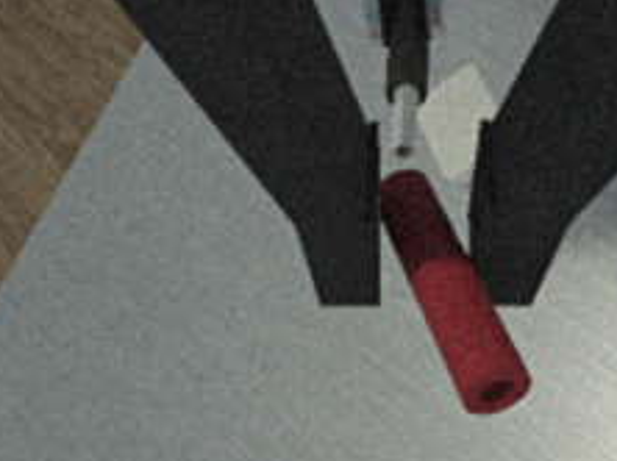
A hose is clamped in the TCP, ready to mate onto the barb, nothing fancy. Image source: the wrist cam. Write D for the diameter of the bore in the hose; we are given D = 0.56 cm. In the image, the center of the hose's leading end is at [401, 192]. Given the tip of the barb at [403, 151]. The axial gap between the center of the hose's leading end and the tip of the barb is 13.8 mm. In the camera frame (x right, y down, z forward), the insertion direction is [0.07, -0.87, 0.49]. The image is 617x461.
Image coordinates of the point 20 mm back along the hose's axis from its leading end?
[436, 265]
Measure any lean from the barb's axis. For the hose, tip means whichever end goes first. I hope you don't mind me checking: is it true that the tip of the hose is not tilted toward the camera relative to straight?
Yes
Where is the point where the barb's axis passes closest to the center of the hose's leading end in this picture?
[401, 205]
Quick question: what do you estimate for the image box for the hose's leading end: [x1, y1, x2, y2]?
[372, 167, 429, 216]
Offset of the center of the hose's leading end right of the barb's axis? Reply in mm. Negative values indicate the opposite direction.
-0.2
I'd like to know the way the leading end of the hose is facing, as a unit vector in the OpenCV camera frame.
[-0.25, -0.76, 0.60]
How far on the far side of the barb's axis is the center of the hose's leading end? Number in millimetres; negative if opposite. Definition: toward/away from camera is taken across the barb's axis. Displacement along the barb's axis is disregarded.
-3.5
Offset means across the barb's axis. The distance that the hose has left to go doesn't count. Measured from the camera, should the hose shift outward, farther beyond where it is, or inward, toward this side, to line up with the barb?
Outward
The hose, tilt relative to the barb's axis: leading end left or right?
left
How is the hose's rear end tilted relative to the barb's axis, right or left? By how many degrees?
right, 18.9 degrees
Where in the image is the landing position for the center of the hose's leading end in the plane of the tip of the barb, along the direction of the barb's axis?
[403, 138]
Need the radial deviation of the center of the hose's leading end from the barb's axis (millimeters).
3.5 mm
